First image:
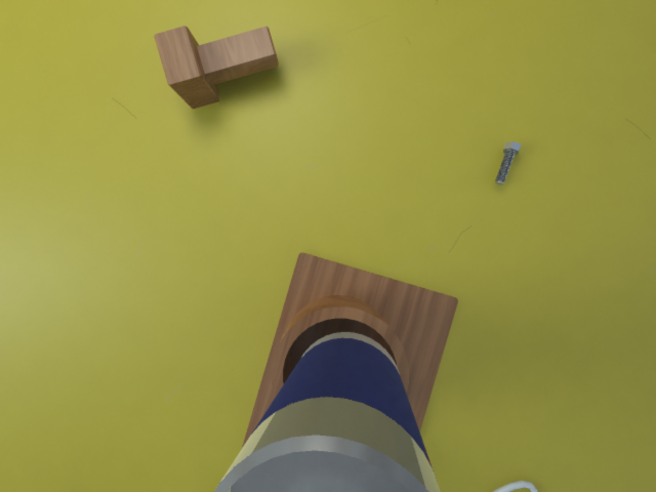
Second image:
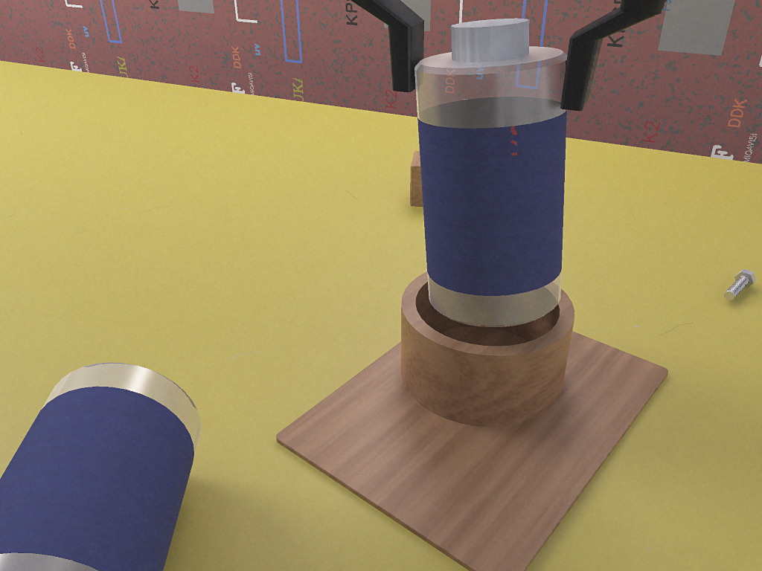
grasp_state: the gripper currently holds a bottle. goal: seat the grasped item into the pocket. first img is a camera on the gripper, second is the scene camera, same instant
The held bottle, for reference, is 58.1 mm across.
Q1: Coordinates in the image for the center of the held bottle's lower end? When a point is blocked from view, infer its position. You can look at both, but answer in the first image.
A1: (347, 385)

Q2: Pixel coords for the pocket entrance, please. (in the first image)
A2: (340, 375)

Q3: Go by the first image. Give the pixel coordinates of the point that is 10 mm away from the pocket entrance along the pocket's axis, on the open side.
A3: (341, 383)

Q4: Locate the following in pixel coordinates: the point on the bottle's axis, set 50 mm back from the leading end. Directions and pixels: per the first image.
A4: (340, 437)

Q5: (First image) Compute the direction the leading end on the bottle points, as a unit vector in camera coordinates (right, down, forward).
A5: [0.11, 0.06, 0.99]

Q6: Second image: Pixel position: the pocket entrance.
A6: (486, 303)

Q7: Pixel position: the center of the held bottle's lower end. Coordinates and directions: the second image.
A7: (493, 297)

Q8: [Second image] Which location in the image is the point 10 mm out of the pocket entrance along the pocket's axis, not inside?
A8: (488, 284)

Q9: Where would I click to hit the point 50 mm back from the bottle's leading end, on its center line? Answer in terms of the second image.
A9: (492, 190)

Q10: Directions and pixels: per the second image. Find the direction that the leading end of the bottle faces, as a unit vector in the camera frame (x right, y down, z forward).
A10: [0.09, 0.90, 0.43]

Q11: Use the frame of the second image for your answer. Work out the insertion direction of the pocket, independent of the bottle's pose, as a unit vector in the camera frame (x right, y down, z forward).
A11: [0.01, 0.85, 0.52]

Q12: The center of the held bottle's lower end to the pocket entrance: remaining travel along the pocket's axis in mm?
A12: 5.7 mm

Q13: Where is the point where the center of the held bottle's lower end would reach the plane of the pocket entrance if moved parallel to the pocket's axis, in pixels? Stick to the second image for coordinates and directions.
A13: (492, 308)

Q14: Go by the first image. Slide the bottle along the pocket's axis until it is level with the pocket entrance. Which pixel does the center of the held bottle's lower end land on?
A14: (346, 380)

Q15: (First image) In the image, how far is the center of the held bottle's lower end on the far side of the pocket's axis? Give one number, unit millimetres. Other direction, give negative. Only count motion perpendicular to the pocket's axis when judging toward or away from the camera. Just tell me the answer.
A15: 3.0

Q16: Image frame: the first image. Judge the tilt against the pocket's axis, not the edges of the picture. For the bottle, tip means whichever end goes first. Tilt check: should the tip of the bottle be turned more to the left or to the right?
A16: left
